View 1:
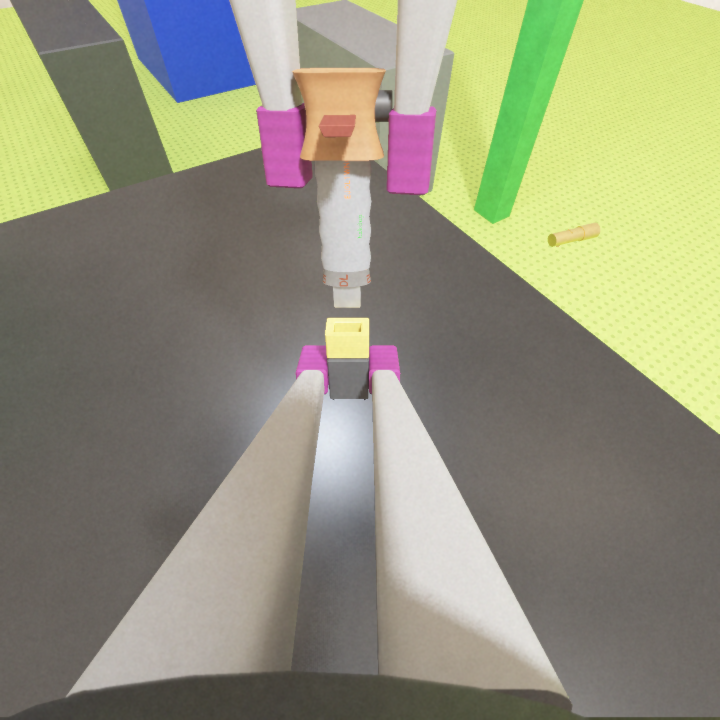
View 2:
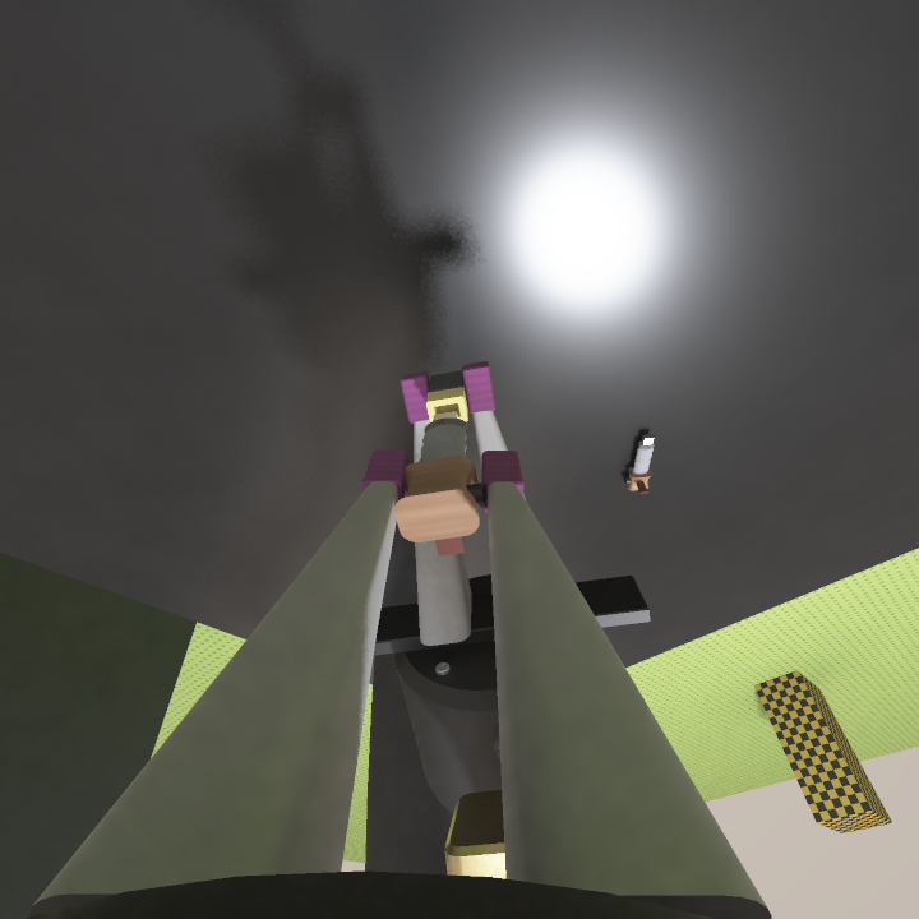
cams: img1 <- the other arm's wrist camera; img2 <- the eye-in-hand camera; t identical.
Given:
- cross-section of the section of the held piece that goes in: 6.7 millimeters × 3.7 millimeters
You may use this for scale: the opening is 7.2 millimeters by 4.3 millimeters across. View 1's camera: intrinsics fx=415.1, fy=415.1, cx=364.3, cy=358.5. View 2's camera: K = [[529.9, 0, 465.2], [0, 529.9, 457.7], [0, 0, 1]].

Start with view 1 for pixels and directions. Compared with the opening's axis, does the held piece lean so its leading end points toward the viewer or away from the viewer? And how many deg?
Toward, 1°
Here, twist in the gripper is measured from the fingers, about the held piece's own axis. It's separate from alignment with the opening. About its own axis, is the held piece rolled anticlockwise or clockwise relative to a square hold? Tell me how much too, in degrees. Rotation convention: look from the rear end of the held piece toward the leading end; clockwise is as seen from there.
Anticlockwise, 10°
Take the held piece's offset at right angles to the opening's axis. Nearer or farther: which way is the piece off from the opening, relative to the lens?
Farther
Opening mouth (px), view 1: (347, 326)
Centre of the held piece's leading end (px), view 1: (347, 303)
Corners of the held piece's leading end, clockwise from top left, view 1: (334, 300), (360, 300), (360, 307), (334, 307)
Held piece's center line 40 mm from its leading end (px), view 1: (341, 127)
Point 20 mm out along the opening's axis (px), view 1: (345, 256)
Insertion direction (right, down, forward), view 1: [0.00, 0.78, 0.63]
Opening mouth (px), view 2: (447, 411)
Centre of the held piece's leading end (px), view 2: (446, 418)
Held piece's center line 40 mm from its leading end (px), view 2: (439, 492)
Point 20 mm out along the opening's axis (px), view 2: (444, 442)
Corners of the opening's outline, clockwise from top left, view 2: (433, 407), (457, 403), (460, 416), (436, 420)
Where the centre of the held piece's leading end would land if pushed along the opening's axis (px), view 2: (447, 409)
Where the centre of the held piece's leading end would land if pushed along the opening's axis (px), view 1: (348, 324)
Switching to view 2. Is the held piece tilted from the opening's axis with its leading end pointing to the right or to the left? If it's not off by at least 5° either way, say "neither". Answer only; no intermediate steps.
neither
